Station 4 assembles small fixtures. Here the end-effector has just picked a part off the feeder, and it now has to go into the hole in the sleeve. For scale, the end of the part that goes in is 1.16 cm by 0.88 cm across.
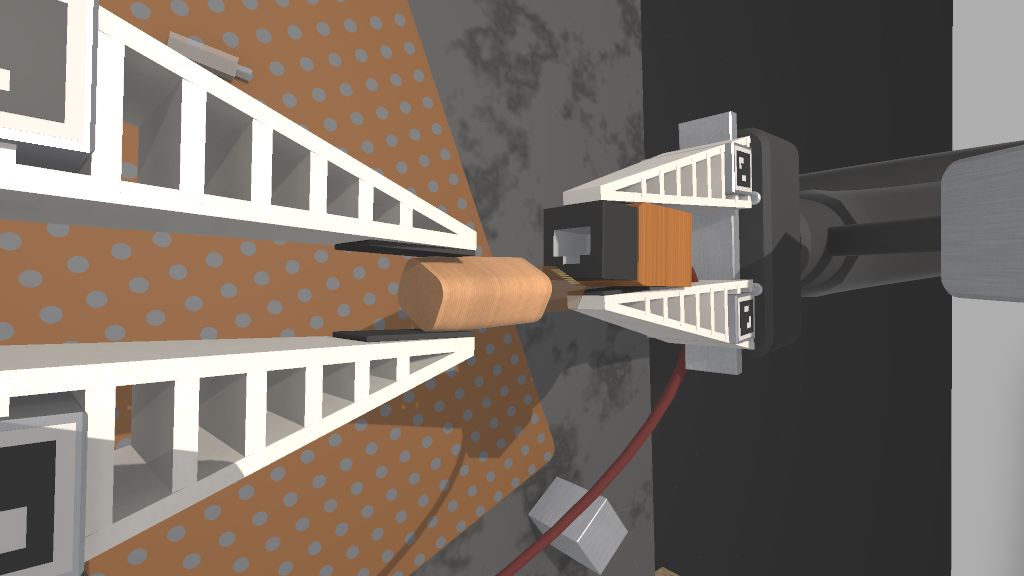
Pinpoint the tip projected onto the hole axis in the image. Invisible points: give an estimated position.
x=566, y=241
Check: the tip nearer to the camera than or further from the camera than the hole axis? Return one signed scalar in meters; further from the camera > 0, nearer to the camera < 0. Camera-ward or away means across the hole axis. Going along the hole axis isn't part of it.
-0.0012
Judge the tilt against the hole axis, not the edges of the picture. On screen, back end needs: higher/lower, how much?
Higher, 2°
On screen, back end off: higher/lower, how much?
Lower, 2°
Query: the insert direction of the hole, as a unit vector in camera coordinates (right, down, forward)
[0.71, 0.00, 0.70]
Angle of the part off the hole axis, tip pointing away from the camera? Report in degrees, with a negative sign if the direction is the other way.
0
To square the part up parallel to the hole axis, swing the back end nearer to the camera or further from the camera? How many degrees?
0°
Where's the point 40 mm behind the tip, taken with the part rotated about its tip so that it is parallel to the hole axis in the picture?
x=445, y=285
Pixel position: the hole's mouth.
x=571, y=241
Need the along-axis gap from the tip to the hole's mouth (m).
0.0023 m
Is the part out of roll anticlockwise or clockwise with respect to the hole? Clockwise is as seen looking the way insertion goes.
clockwise
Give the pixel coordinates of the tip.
x=566, y=287
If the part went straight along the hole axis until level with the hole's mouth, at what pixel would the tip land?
x=571, y=287
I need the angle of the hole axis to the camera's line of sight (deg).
39°
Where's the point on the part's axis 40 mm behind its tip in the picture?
x=445, y=293
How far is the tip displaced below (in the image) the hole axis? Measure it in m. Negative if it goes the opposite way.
0.0121
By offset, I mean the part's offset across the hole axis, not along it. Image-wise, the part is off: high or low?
Low
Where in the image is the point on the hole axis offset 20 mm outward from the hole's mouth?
x=519, y=235
